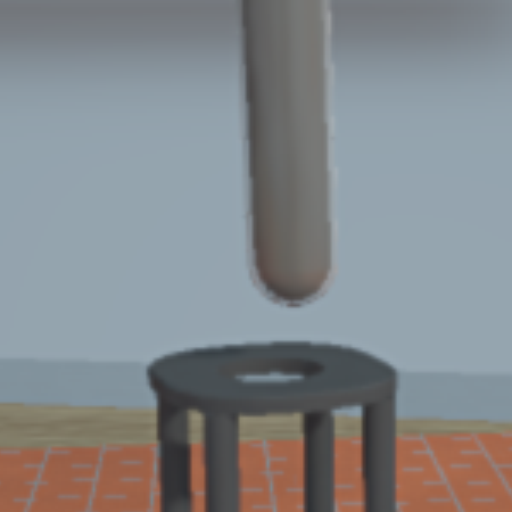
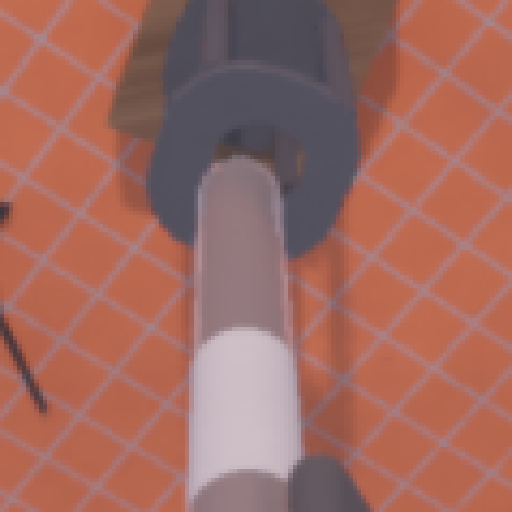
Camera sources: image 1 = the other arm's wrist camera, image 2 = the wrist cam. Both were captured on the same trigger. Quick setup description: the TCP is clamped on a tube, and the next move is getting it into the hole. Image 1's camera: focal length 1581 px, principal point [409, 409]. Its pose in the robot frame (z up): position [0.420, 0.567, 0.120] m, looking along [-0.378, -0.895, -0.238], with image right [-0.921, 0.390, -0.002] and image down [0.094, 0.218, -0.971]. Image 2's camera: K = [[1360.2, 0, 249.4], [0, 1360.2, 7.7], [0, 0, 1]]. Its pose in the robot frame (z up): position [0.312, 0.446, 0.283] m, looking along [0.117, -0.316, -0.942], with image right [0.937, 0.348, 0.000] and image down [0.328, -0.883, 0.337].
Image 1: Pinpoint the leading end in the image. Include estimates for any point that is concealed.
[294, 305]

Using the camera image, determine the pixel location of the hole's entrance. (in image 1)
[270, 368]

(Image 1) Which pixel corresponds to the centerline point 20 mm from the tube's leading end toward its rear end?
[289, 168]

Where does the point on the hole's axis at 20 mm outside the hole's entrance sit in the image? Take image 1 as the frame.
[267, 234]

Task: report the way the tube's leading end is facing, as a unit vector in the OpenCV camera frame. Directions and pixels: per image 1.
[0.02, 0.97, 0.25]

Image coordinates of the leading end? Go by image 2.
[238, 180]

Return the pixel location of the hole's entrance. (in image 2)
[258, 165]

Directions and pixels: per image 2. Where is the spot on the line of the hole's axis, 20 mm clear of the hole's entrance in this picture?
[259, 220]

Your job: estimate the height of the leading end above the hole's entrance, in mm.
9.4 mm

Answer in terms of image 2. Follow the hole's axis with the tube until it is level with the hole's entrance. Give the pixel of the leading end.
[239, 155]

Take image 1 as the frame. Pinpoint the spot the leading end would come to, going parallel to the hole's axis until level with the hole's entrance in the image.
[295, 367]

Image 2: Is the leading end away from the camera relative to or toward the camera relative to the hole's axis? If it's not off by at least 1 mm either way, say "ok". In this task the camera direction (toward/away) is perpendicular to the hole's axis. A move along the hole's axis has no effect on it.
Toward

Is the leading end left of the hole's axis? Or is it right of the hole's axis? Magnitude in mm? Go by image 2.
Left, 3.3 mm

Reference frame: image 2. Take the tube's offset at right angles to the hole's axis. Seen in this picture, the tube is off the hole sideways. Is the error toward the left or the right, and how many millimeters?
Toward the left, 3.3 mm

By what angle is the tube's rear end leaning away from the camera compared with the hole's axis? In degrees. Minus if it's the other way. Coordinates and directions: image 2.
0

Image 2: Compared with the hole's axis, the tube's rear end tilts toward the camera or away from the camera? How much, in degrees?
0°
